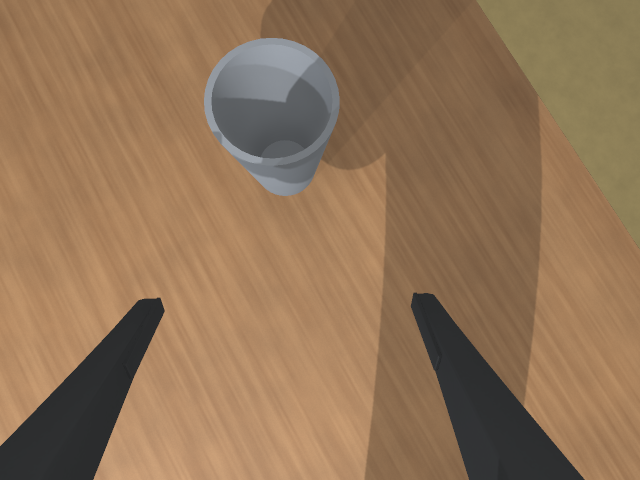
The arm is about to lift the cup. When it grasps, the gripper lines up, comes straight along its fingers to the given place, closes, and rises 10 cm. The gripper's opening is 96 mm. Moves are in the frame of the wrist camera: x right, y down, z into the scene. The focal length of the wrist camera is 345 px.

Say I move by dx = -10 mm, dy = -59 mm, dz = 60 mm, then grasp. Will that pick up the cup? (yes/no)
no

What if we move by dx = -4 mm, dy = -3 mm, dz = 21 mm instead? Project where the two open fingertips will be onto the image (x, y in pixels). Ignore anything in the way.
[176, 287] and [391, 283]

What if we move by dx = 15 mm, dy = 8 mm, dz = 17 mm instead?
[215, 314] and [434, 310]

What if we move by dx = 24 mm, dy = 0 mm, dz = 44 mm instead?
[249, 288] and [436, 284]

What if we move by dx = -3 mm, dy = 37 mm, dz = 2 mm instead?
[157, 398] and [403, 391]

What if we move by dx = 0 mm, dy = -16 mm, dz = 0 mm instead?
[162, 261] and [411, 257]

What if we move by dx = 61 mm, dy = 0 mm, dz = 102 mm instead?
[321, 276] and [461, 273]

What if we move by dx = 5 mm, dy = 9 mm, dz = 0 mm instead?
[175, 328] and [423, 322]
